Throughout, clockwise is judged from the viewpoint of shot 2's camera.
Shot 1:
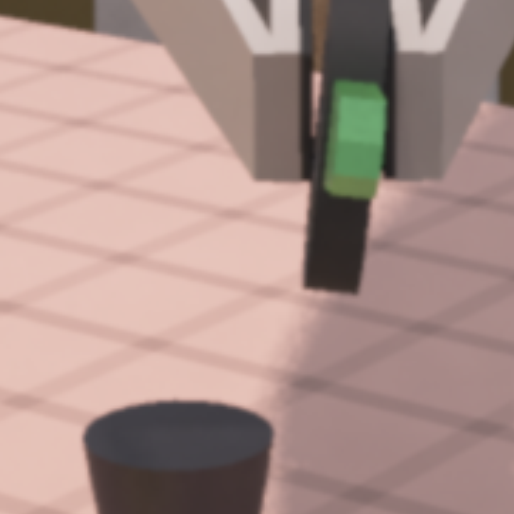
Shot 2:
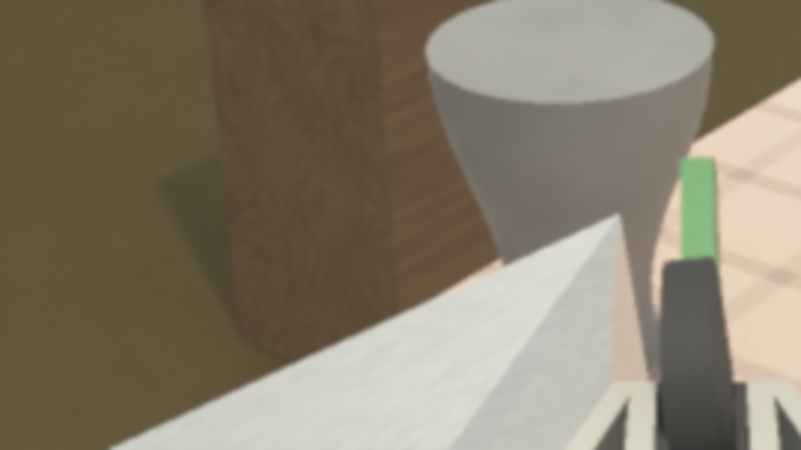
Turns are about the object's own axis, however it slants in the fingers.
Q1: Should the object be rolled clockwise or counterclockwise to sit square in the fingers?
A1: clockwise
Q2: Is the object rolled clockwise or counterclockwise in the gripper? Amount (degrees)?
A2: counterclockwise, 7°
